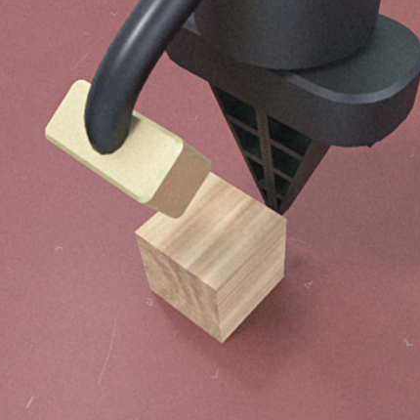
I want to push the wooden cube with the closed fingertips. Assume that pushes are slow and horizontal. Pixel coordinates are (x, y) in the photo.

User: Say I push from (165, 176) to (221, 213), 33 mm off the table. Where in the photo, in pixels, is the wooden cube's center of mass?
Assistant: (214, 256)

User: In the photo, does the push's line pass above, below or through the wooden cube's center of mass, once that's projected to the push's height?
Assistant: Above it

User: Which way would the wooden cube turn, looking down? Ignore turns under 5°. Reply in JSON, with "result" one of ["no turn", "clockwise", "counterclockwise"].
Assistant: {"result": "clockwise"}
